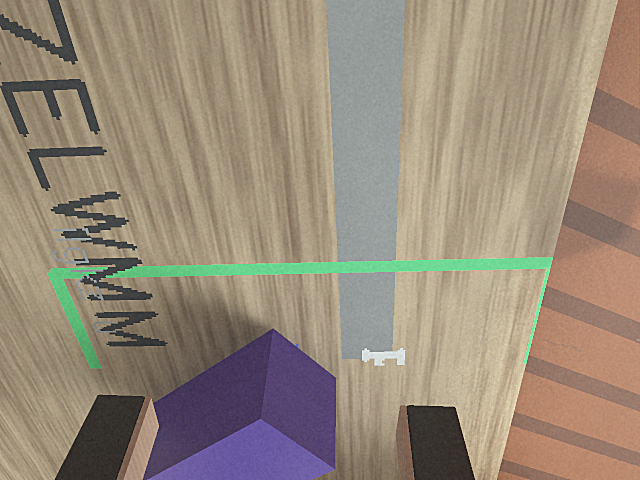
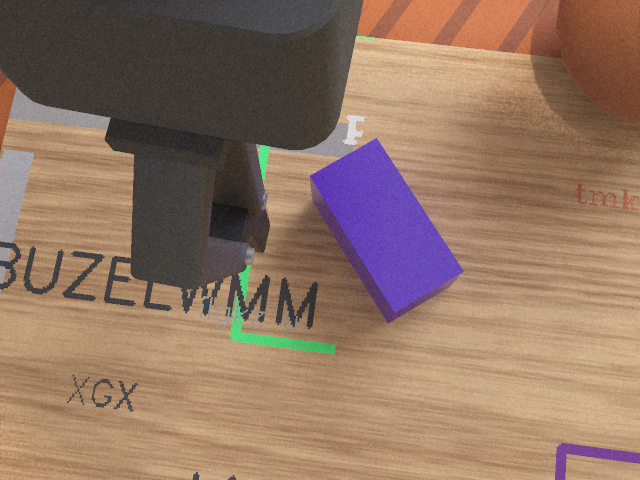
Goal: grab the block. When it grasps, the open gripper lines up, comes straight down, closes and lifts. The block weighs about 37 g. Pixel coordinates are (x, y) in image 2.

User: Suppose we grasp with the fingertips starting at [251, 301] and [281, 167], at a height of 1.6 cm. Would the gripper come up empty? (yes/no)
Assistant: yes
